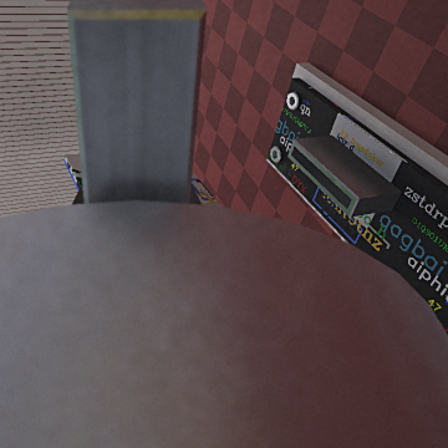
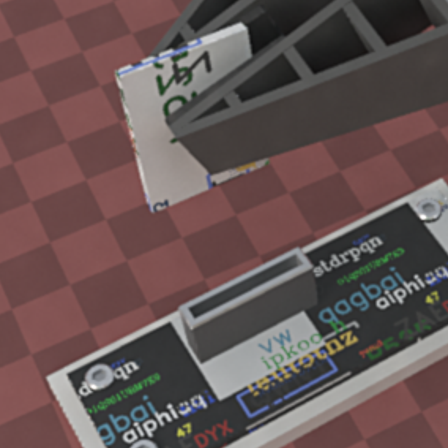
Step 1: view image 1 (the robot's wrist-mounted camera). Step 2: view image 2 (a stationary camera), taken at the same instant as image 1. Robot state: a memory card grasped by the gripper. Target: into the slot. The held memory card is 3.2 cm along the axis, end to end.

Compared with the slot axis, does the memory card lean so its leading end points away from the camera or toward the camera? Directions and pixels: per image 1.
Away
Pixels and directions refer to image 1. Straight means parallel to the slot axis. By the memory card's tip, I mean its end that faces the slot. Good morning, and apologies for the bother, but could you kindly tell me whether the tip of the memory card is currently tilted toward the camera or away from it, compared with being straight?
Away
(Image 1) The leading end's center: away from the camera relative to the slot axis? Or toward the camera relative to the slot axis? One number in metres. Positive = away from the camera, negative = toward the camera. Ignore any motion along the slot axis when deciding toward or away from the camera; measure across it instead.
0.002
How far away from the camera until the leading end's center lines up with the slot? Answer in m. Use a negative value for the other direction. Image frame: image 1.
-0.002
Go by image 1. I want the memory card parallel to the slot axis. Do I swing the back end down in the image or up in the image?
Down
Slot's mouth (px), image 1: [319, 175]
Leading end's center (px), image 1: [199, 183]
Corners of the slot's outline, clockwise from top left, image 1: [294, 146], [351, 199], [347, 209], [291, 155]
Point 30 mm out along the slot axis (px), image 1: [220, 189]
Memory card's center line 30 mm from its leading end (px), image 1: [86, 187]
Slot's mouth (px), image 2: [246, 285]
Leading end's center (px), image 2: [210, 185]
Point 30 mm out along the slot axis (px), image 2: [227, 195]
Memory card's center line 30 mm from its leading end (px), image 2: [183, 57]
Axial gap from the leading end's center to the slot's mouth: 0.035 m
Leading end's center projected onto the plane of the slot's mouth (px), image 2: [233, 290]
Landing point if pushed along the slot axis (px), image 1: [313, 168]
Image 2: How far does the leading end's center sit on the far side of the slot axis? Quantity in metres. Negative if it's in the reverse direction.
-0.001
